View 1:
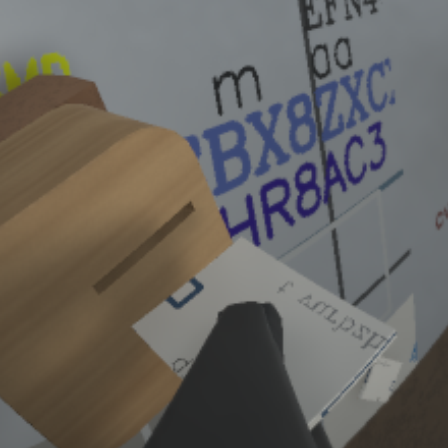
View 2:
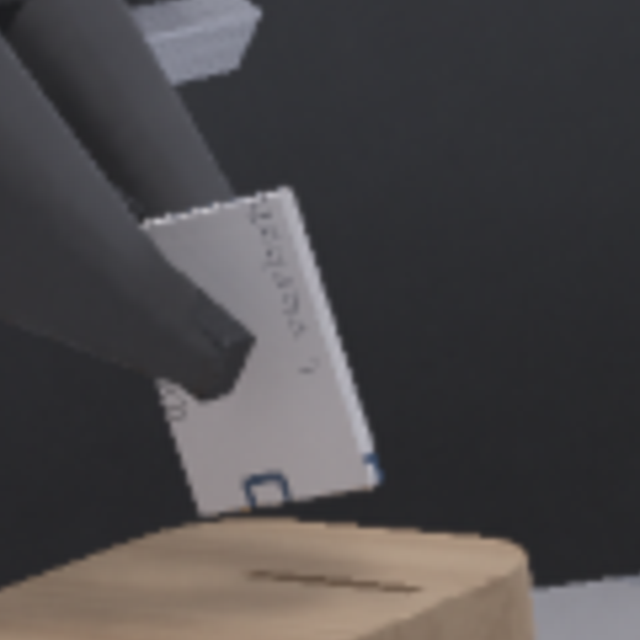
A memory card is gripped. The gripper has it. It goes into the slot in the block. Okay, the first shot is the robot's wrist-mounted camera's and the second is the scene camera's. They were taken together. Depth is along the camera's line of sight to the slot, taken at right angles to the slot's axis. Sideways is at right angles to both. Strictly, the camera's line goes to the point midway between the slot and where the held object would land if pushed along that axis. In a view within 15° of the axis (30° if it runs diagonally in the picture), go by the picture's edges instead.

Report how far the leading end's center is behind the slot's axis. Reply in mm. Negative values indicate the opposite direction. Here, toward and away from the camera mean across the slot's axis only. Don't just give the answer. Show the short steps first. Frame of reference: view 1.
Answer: View 1: leading end at (189, 284), slot at (146, 246)
View 2: leading end at (290, 499), slot at (330, 581)
Let g be the gap along the axis, d the offset away from view 1's camera, and s the offset downward in view 1
s ≈ 2.3 mm
In view 1 it looks 9.0 mm out along the axis: 0.7 g + 0.72 d - 0.01 s = 9.0
In view 2 it looks 9.2 mm out along the axis: 0.97 g - 0.24 d + 0.07 s = 9.2
Solving: g = 10.0 mm, d = 2.8 mm
So: 2.8

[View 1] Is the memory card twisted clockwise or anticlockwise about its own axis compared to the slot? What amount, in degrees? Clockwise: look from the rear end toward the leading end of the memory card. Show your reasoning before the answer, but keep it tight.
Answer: Across its leading end, its midline runs from (133, 329) to (242, 239)
Matched to the slot, that would run from (131, 326) to (243, 242)
So it's rolled about 4° anticlockwise
So: anticlockwise, 4 deg

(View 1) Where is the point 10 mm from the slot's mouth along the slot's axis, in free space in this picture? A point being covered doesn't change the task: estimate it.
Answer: (185, 266)

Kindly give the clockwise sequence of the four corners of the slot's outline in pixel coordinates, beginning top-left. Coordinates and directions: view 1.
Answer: (92, 286), (190, 200), (195, 210), (98, 295)

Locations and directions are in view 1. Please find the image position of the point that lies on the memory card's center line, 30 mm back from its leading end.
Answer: (328, 389)

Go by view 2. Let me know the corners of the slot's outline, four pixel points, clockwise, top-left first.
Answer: (239, 576), (253, 570), (425, 587), (410, 593)

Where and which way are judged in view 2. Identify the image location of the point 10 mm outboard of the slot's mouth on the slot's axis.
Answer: (319, 491)

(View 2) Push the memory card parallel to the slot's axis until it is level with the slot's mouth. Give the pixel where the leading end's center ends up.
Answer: (302, 590)

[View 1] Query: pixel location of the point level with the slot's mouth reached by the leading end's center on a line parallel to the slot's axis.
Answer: (150, 263)

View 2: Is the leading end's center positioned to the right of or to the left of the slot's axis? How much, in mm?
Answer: left, 3.1 mm

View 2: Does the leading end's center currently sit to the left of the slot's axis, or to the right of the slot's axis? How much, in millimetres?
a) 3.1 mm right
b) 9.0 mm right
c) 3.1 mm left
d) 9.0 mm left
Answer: c
